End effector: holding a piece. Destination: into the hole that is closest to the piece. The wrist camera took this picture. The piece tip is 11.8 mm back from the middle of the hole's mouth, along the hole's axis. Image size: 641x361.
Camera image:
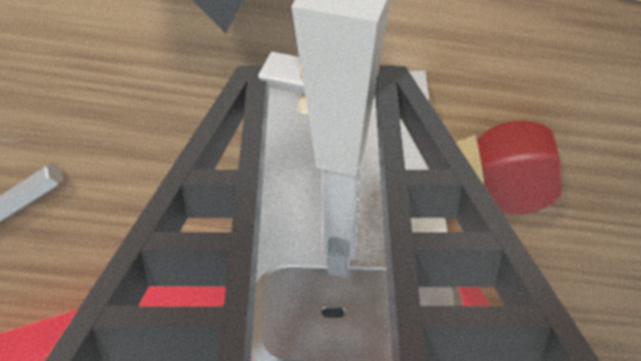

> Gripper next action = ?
Swing the piece's tail end 3 degrees right, pivoting on its tip. Twist it 17 degrees counterclockwise, as seen from its tail end. Then slide it straight in.
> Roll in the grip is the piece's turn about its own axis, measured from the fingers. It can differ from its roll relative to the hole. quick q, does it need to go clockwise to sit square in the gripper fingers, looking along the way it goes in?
no
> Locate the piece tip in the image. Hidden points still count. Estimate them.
[338, 272]
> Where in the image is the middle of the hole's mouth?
[333, 312]
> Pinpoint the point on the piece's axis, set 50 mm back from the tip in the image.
[343, 39]
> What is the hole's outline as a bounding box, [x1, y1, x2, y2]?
[322, 307, 344, 317]
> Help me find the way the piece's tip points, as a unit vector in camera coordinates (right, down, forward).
[0.00, 0.77, 0.64]
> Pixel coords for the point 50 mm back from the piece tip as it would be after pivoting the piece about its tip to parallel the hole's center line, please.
[363, 46]
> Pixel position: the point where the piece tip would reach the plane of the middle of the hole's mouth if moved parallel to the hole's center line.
[334, 312]
